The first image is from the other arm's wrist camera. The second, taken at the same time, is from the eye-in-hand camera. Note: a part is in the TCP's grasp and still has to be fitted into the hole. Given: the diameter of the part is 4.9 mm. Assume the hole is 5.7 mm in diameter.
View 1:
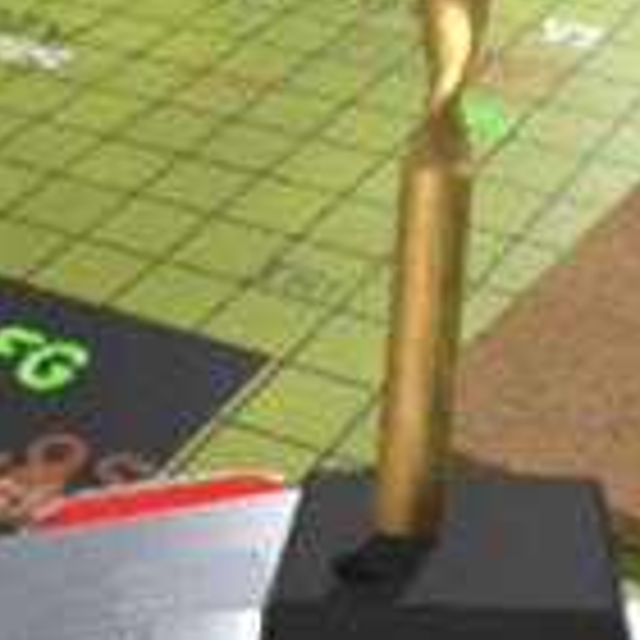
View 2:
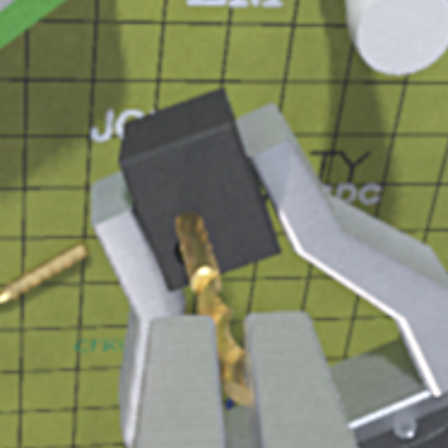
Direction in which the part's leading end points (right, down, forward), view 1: [-0.08, 0.98, 0.17]

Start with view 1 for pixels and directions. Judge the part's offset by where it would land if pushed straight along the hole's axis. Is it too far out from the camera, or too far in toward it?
Too far out from the camera, 5.5 mm.

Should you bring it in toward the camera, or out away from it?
In toward the camera
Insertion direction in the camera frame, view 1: [-0.01, 0.99, 0.12]

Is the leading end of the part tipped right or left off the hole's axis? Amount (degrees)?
4 deg left

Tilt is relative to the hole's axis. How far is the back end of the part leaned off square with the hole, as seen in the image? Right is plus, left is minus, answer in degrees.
4°
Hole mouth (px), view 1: (371,567)
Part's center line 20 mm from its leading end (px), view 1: (431,244)

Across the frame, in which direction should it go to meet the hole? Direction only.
left
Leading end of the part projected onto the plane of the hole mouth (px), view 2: (188,221)
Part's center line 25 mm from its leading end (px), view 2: (206,282)
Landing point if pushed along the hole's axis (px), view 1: (405,537)
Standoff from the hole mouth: 0.6 mm
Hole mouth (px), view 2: (189,252)

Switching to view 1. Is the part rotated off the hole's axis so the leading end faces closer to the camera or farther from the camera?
Farther

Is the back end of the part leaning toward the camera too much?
Yes
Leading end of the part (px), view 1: (406,529)
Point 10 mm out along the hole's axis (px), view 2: (190,274)
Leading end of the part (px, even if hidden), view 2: (188,222)
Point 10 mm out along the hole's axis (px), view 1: (372,417)
